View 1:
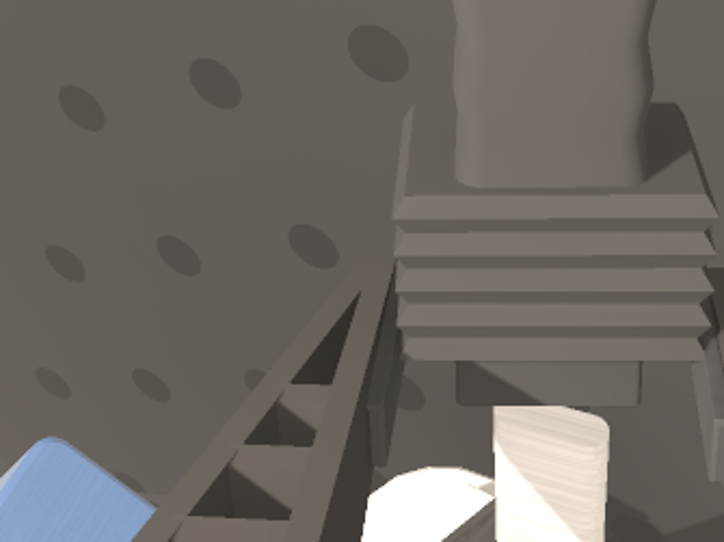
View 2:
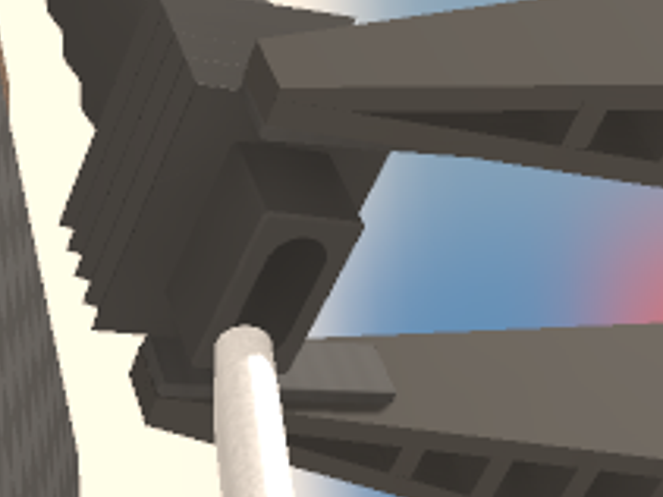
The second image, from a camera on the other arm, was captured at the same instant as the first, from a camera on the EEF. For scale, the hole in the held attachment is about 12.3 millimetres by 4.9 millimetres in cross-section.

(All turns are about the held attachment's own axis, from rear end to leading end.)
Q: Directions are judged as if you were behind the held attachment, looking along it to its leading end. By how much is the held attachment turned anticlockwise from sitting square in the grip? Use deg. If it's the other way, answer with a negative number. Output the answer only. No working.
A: 3.2
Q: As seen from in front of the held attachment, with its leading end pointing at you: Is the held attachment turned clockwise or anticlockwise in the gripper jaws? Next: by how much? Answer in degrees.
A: 3.2° clockwise
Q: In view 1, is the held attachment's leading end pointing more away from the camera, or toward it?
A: Away
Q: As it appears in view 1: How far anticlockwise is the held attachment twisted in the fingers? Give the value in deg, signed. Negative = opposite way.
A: 3.2
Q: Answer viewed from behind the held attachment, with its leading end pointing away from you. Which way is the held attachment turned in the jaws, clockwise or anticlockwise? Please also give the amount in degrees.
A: 3.2° anticlockwise
